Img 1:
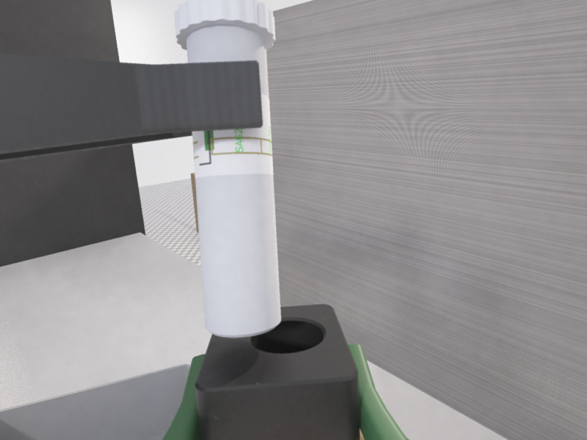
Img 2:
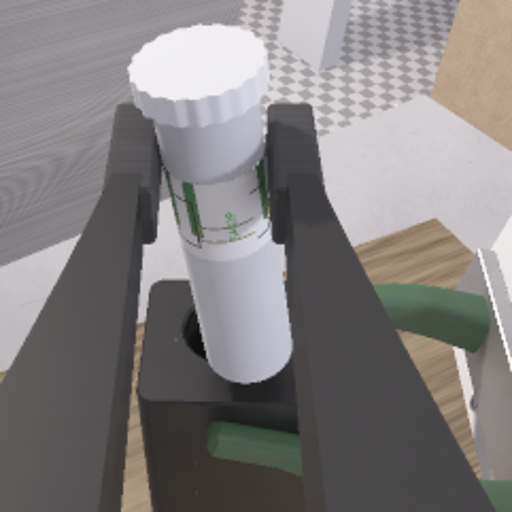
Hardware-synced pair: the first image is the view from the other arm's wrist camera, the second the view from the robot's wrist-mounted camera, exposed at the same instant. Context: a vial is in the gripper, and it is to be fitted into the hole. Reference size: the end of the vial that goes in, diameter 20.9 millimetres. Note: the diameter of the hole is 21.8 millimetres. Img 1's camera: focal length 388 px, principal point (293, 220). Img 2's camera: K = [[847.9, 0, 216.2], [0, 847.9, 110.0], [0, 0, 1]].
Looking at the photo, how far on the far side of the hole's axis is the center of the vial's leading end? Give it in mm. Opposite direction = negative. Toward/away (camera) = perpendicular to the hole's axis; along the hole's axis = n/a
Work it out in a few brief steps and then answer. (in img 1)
Img 1: leading end at (243, 325), hole at (286, 333)
Img 2: leading end at (249, 349), hole at (227, 326)
Let g be the gap along the axis, d the offset away from img 1's camera, and s the offset to the right in img 1
s ≈ -12.2 mm
In img 1 it looks 3.0 mm out along the axis: 0.9 g + 0.44 d + 0.02 s = 3.0
In img 2 it looks 5.3 mm across the axis (right is positive): -1.0 d = 5.3
Solving: g = 6.2 mm, d = -5.3 mm
=> -5.3
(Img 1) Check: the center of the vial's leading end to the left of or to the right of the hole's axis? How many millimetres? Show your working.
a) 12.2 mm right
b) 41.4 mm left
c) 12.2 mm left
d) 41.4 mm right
Leading end at (243, 325), hole at (286, 333)
Gap along the axis ≈ 6.2 mm
Pushed straight in, it lands at (245, 346)
Its miss has a component of 42.4 px to the left
Scale that way ≈ 3.48 px/mm
Offset = 42.4 / 3.48 = 12.2 mm
=> c
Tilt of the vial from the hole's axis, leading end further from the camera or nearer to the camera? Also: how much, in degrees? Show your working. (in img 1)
If it were straight, the vial would be seen about 66° from end-on
It's seen about 72° from end-on
Its rear end leans 72 - 66 = 6° further from the camera, so its leading end points nearer to the camera
=> 6 degrees nearer
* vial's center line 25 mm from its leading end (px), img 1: (238, 235)
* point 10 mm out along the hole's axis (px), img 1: (284, 301)
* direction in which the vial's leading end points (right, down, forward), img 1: [0.05, 1.00, 0.05]
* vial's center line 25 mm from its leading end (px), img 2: (236, 277)
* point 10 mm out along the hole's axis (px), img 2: (226, 300)
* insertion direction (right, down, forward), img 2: [0.03, 0.81, 0.59]
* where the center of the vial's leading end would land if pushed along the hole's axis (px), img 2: (249, 365)
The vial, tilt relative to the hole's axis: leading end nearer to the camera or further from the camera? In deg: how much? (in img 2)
1 degree nearer
